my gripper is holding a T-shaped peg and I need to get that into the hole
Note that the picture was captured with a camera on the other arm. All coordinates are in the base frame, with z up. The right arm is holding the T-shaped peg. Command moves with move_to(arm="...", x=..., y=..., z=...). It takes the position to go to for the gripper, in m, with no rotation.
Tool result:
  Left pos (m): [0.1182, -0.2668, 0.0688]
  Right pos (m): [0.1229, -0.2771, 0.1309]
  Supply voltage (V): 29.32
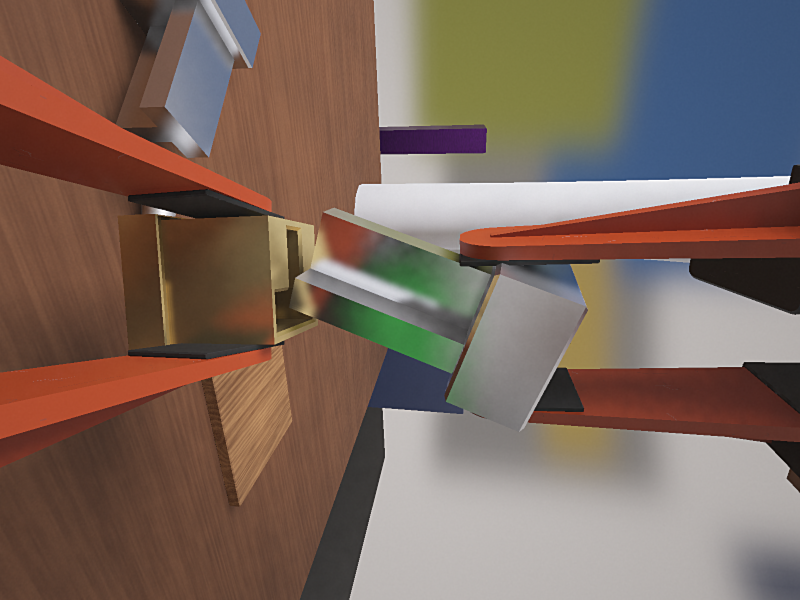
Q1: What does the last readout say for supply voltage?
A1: 29.32 V
